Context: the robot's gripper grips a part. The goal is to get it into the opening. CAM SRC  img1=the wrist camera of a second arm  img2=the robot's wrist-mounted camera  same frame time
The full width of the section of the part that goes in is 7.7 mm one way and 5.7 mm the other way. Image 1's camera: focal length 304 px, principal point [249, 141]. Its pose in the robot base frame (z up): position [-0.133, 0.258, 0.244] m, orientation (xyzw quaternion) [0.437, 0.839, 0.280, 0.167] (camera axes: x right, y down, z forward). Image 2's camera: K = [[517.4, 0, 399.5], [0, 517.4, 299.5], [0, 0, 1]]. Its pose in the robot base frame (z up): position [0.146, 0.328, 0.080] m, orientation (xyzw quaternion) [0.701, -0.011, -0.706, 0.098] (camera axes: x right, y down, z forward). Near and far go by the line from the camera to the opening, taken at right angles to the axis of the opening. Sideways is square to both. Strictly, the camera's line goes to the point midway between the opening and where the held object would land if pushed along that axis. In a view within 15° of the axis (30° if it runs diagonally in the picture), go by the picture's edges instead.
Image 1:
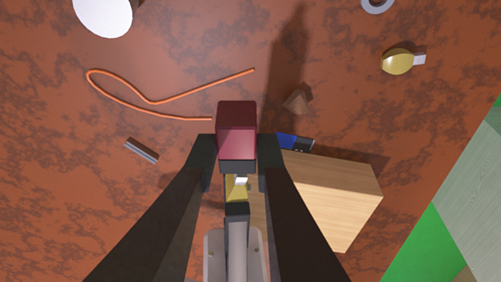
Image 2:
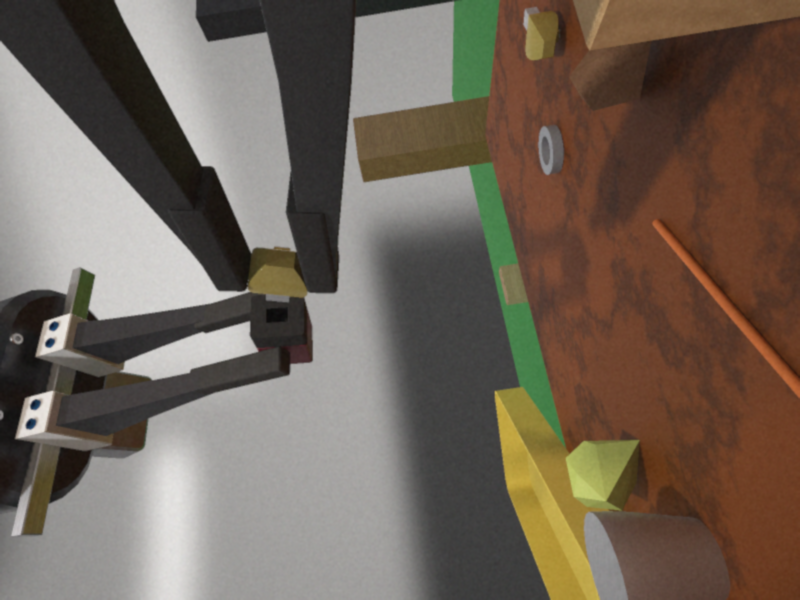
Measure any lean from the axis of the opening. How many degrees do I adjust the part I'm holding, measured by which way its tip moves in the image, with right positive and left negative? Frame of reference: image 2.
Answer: 7°
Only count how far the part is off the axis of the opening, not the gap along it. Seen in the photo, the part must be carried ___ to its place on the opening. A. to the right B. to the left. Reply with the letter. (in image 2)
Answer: B
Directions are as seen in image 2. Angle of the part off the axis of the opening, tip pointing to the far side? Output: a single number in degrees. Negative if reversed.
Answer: 14
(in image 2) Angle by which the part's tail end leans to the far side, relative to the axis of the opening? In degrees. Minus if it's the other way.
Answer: -14
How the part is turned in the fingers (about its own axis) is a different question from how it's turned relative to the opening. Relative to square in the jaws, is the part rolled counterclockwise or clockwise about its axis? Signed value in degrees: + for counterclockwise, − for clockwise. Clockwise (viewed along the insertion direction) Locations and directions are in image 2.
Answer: -1
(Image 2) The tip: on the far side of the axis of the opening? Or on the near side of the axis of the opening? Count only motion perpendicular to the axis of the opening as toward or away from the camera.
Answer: far side
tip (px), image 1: [241, 171]
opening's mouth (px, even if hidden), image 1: [238, 158]
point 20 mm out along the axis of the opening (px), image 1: [239, 183]
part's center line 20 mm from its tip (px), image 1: [236, 187]
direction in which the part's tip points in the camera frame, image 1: [0.18, -0.55, -0.82]
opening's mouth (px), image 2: [277, 314]
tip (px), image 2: [278, 293]
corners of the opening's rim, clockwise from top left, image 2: [266, 308], [288, 306], [288, 321], [266, 322]
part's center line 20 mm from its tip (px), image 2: [279, 274]
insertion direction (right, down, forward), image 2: [-0.03, 0.46, 0.89]
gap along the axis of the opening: 13.2 mm
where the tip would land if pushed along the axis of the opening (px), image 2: [284, 310]
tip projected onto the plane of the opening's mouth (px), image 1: [241, 154]
